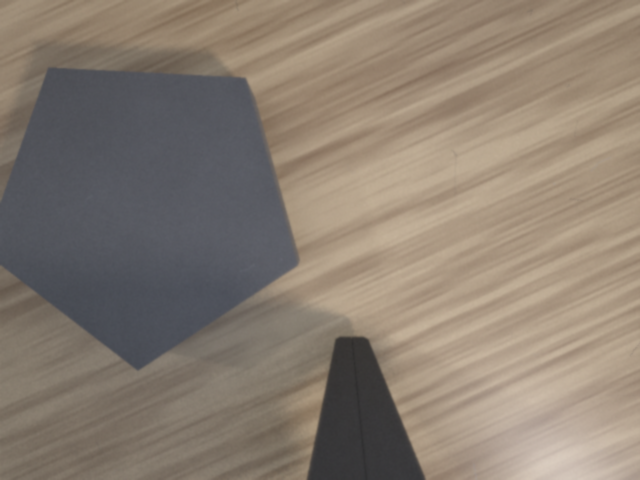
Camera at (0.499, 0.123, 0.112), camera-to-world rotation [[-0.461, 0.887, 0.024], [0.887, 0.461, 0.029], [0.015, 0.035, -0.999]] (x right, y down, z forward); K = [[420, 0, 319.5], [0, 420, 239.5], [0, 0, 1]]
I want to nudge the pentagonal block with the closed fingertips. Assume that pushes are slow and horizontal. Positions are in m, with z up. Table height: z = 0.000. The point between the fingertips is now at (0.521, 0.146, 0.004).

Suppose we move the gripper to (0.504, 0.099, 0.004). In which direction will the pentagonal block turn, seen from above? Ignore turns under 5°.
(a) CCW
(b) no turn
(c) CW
a
